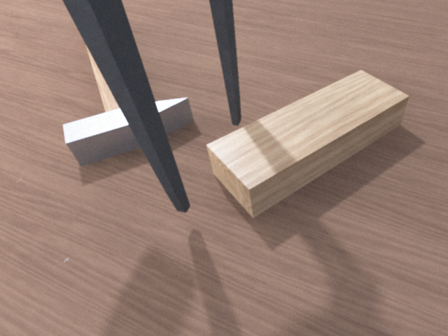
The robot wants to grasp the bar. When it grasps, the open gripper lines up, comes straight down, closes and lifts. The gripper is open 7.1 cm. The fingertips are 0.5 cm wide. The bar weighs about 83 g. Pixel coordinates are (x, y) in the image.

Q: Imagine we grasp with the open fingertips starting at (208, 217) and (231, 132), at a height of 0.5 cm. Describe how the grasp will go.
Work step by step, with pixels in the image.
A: Way in: clear.
The fingers overlap it by 1.9 cm from their tips.
They meet a corner or a slope.
That's too steep for friction to hold.
Answer: It slips out as the fingers close.
